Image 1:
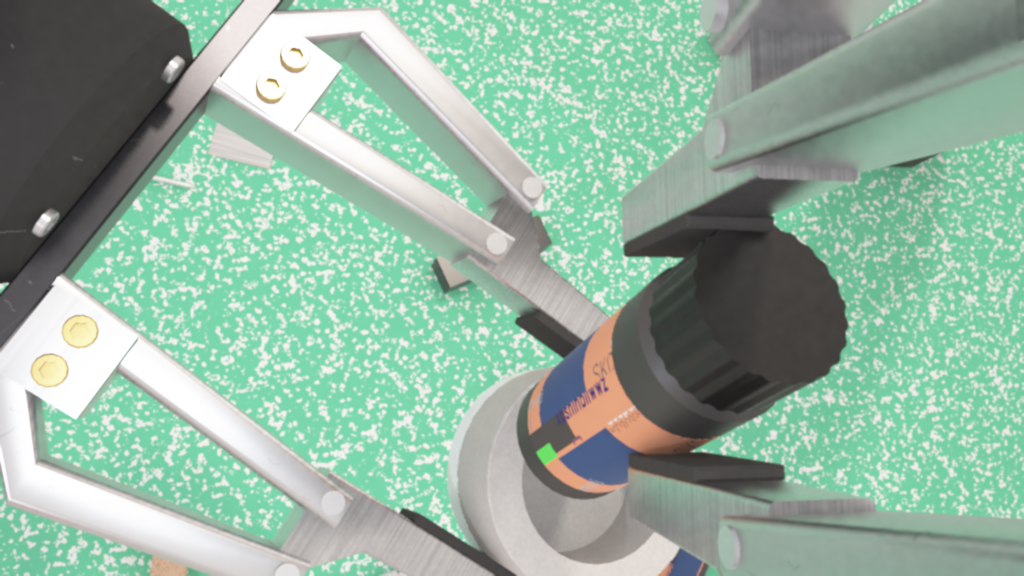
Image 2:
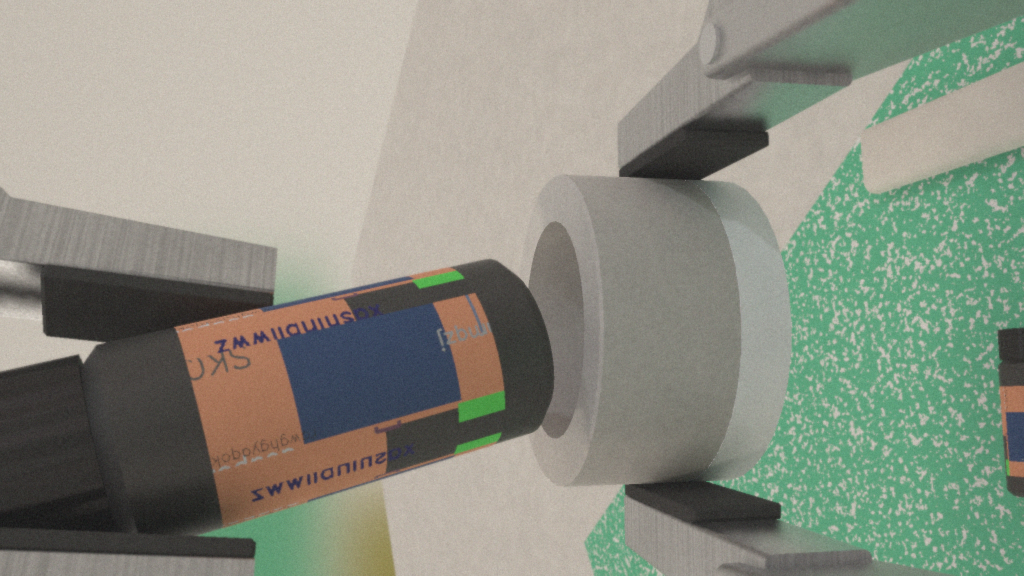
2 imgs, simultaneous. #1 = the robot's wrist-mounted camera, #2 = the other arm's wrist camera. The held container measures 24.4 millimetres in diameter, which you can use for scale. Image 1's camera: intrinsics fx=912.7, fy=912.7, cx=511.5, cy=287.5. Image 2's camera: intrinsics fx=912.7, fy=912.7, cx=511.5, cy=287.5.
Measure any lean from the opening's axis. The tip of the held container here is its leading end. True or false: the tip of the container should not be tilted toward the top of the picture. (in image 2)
True
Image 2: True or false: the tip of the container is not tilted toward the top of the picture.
False
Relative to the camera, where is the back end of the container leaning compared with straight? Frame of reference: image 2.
Toward the camera
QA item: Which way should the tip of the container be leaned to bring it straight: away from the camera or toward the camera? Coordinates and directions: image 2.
The tip should be leaned 10° toward the camera.
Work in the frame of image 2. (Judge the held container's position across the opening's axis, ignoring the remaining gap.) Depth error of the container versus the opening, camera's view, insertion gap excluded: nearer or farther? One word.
nearer
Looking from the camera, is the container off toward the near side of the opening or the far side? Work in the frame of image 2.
Near side
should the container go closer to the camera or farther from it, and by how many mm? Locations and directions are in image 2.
farther from the camera, 12.3 mm
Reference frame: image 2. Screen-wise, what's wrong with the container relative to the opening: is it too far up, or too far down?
It's too far down on the screen.
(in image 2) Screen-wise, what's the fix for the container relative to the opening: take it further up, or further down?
Take it further up on the screen.
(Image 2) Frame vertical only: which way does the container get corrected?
Toward the top
